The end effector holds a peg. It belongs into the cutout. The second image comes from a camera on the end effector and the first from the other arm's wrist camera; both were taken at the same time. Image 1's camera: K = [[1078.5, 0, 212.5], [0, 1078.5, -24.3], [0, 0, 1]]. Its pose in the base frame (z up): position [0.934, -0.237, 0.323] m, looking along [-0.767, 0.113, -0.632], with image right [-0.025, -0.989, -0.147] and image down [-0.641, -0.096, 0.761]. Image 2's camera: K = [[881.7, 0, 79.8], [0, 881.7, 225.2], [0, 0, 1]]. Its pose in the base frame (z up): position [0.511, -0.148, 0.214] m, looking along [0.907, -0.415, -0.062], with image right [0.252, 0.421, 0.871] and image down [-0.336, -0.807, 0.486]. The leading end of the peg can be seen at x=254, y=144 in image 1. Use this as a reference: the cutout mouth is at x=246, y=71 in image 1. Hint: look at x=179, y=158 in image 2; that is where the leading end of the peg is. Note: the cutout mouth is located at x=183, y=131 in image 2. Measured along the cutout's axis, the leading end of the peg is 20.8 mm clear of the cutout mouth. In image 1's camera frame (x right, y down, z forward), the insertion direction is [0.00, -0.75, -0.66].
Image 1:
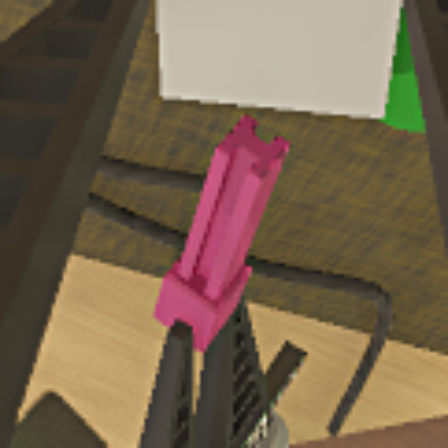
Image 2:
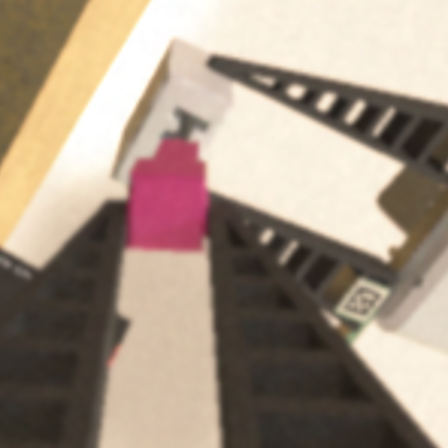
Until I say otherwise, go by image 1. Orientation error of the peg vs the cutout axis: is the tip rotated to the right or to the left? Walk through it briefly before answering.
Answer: Tip at x=254, y=144
50 mm back along its center line: x=213, y=258
If it were straight, that would be at x=249, y=286
The difference has a component of 36.5 px to the left
At about 4.36 px/mm, that's 36.5 / 4.36 = 8.4 mm
Its tail end leans asin(8.4 / 50) = 10° that way, so its tip points to the right
Answer: Right
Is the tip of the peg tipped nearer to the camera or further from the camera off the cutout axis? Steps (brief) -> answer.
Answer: Tip at x=254, y=144
50 mm back along its center line: x=213, y=258
If it were straight, that would be at x=249, y=286
The difference has a component of 24.2 px further from the camera
At about 3.79 px/mm, that's 24.2 / 3.79 = 6.4 mm
Its tail end leans asin(6.4 / 50) = 7° that way, so its tip points nearer to the camera
Answer: Nearer
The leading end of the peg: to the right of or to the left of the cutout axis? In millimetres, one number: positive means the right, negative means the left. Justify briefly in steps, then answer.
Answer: Tip at x=254, y=144, cutout at x=246, y=71
Gap along the axis ≈ 20.8 mm
Pushed straight in, it lands at x=256, y=72
Its miss has a component of 9.8 px to the right
Scale that way ≈ 5.45 px/mm
Offset = 9.8 / 5.45 = 1.8 mm
Answer: 1.8
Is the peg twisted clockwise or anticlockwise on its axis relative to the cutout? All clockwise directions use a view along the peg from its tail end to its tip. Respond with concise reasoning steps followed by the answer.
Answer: Across its tip, its midline runs from x=233, y=130 to x=274, y=159
Matched to the cutout, that would run from x=229, y=139 to x=278, y=150
So it's rolled about 27° anticlockwise
Answer: Anticlockwise
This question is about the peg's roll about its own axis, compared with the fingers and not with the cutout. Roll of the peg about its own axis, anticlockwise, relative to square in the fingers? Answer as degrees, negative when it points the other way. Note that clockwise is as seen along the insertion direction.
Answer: 0
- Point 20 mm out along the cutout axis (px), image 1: x=245, y=141
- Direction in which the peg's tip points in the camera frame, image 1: [0.16, -0.64, -0.75]
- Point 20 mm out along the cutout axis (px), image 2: x=182, y=152
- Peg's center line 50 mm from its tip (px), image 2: x=172, y=187
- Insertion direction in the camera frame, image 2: [0.12, -0.40, 0.91]
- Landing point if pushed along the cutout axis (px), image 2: x=180, y=135
